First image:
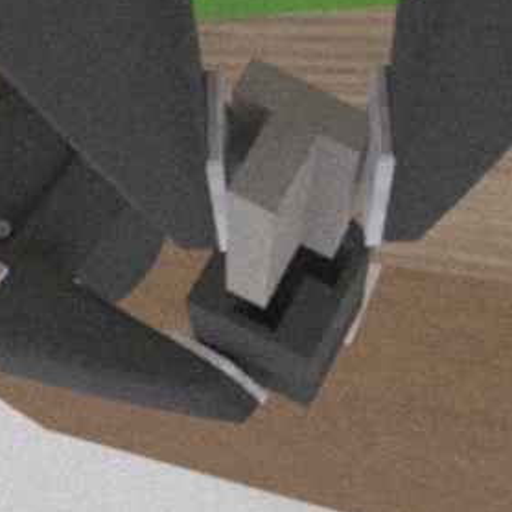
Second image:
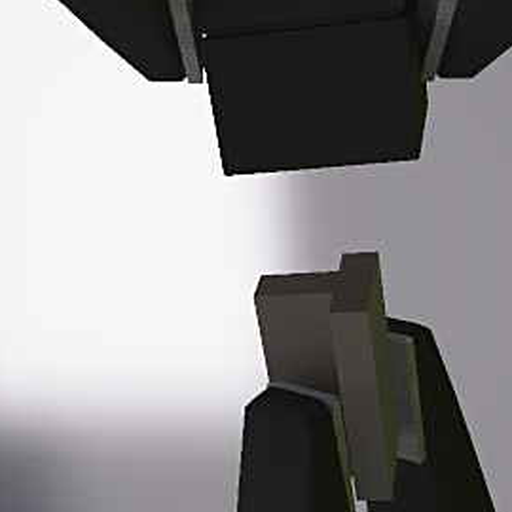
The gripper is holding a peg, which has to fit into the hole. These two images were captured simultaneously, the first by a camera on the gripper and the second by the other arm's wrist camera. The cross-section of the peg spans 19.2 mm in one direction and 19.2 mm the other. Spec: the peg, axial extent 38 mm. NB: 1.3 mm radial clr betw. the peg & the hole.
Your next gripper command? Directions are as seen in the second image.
Tilt the peg's back end 5° nearer to the camera, pivoting on its leading end. Move the peg 5.8 mm to the right and 3.6 mm nearer to the camera. Then guide it straight in.

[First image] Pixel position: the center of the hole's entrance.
[278, 271]

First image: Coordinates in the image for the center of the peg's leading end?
[271, 250]

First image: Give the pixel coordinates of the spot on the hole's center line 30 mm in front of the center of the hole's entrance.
[275, 198]

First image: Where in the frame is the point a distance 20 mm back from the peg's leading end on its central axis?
[277, 200]

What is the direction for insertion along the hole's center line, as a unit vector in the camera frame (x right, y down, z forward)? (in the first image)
[-0.01, 0.27, 0.96]

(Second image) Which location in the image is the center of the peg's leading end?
[314, 282]

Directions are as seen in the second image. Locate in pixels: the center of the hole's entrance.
[332, 139]

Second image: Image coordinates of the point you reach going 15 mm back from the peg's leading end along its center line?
[326, 359]

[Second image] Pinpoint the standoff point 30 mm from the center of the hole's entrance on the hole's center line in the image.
[356, 318]

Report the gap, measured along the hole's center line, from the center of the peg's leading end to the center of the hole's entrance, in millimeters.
24.4

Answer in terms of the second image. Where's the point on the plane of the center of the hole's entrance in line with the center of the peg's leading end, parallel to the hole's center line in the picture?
[293, 138]

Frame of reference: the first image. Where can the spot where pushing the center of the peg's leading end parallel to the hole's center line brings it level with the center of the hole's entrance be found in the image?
[275, 304]

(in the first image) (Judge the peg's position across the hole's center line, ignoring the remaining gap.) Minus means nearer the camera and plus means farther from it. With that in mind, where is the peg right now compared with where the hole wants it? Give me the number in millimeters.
-6.8 mm
